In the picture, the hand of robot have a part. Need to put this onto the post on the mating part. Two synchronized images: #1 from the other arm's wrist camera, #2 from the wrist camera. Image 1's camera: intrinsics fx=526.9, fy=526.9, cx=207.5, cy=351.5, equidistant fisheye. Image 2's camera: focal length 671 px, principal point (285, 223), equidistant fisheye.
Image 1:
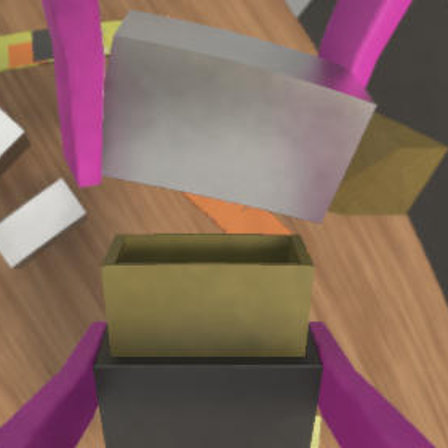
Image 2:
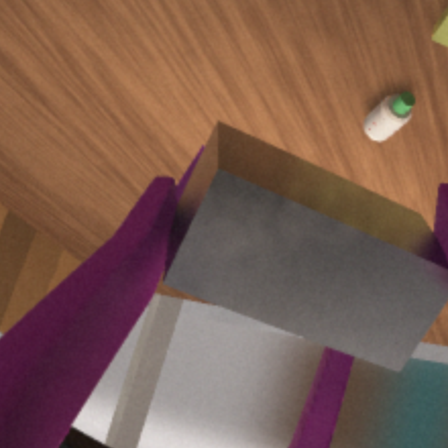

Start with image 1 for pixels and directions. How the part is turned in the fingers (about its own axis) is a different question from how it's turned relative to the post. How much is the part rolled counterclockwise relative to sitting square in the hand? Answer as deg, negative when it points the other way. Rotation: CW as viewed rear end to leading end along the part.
-27

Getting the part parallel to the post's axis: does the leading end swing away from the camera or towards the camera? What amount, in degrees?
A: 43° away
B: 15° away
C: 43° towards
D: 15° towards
D

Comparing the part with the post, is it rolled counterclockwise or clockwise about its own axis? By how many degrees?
counterclockwise, 2°

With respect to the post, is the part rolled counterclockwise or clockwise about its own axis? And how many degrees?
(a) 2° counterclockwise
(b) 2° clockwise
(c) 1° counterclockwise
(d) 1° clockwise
a

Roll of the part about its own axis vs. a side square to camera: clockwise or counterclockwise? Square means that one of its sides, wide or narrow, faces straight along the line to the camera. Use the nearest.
counterclockwise

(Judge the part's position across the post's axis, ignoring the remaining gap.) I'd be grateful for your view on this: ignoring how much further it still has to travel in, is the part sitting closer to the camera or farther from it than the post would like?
farther

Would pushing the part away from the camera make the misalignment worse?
Yes

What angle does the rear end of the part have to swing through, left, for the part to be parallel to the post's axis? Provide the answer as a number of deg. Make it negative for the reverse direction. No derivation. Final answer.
+15

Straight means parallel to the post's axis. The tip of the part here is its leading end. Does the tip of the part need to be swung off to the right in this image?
Yes.
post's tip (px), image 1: (207, 248)
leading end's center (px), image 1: (208, 171)
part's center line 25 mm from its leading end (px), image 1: (240, 68)
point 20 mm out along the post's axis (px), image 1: (207, 159)
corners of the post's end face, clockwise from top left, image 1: (115, 234), (300, 234), (314, 266), (101, 266)
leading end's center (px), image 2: (298, 214)
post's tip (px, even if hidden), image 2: (284, 234)
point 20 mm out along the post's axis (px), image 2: (283, 243)
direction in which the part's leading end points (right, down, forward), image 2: [-0.10, -0.41, 0.91]
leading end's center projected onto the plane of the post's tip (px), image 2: (297, 210)
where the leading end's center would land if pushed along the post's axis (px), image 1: (208, 237)

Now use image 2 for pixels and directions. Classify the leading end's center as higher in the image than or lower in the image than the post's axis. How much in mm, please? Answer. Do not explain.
higher, 6 mm

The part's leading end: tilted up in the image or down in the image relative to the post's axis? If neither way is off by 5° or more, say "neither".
up

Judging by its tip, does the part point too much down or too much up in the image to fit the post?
up
